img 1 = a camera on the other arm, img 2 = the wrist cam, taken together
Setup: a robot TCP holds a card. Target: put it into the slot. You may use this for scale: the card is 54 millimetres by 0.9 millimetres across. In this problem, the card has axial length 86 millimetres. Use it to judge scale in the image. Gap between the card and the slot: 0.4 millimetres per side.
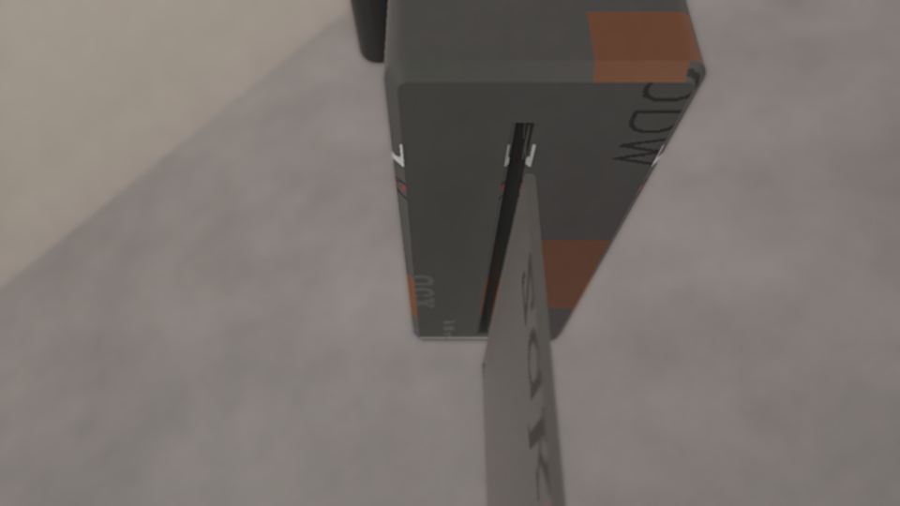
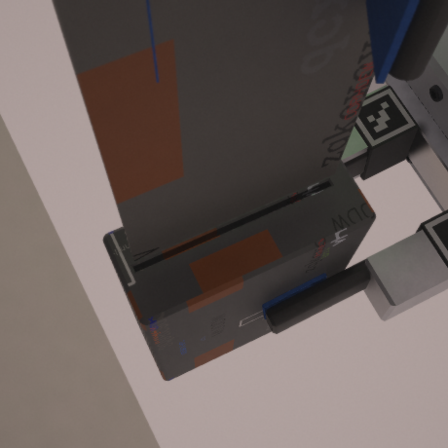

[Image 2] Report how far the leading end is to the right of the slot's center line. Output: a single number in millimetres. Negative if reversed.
0
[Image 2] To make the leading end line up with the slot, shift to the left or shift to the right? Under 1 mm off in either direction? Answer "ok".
ok
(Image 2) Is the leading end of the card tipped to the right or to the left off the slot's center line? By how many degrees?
0 deg
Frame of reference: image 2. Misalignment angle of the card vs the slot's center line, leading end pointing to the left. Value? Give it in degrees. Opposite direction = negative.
0
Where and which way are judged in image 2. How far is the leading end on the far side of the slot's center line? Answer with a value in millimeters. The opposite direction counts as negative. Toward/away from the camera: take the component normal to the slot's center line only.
0
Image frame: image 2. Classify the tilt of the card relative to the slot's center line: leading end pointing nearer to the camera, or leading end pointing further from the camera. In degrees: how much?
0 deg
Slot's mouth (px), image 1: (497, 264)
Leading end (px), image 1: (499, 300)
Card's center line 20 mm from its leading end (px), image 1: (508, 470)
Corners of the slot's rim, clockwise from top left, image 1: (515, 131), (533, 131), (488, 334), (478, 334)
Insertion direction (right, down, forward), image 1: [0.00, -0.89, 0.46]
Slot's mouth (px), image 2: (235, 224)
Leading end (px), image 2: (237, 215)
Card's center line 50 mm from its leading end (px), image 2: (251, 83)
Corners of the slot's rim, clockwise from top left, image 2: (135, 264), (326, 180), (329, 185), (137, 270)
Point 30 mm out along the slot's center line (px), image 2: (241, 162)
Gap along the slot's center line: 5 mm
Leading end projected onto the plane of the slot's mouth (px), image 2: (236, 223)
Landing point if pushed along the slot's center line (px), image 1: (497, 263)
